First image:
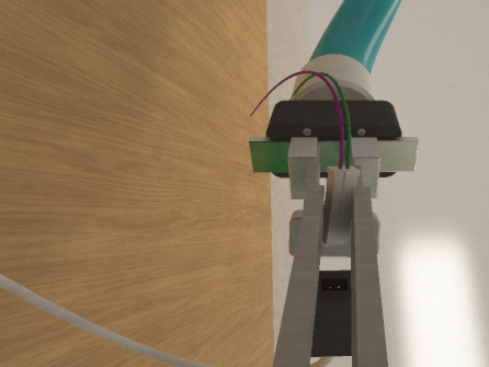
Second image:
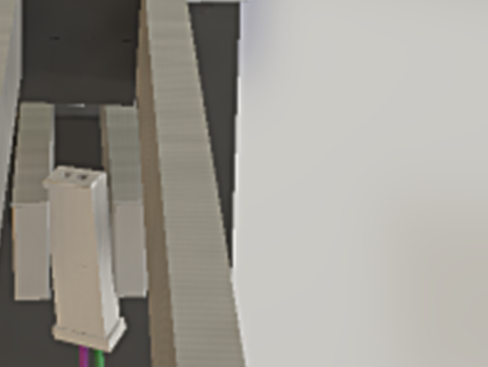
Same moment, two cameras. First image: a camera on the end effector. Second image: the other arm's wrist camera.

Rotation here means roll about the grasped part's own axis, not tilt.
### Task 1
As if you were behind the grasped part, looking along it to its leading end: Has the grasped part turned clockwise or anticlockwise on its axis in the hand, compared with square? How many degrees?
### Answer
28° anticlockwise
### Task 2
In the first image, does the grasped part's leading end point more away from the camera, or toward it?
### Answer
Away
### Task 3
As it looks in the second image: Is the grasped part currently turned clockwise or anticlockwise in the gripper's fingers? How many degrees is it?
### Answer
28° clockwise
